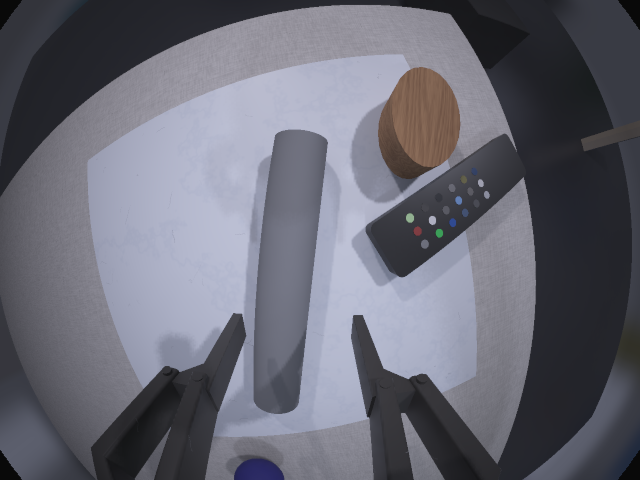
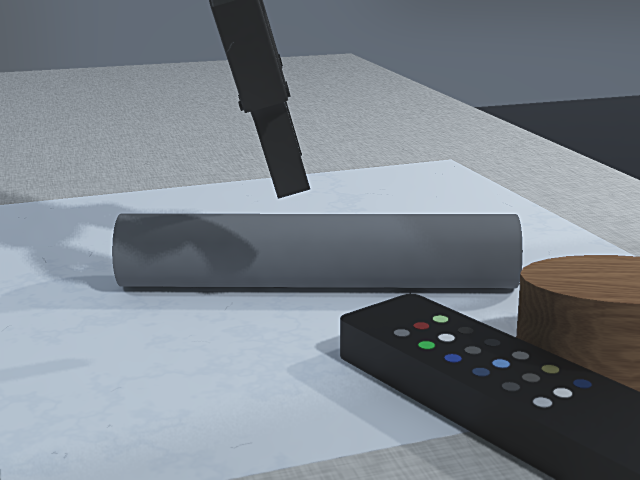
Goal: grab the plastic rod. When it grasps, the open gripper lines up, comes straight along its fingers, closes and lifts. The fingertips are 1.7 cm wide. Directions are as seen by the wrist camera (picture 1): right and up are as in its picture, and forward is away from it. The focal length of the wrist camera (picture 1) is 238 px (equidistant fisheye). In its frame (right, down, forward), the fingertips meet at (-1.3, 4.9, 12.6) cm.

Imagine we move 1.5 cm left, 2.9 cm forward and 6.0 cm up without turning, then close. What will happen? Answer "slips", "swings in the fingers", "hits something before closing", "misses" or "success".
slips

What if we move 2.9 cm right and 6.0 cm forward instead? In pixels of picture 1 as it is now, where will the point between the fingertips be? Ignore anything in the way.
(340, 300)

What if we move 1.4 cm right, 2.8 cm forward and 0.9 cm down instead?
(321, 325)

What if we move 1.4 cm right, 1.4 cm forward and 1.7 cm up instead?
(322, 292)

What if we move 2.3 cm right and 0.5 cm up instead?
(339, 320)
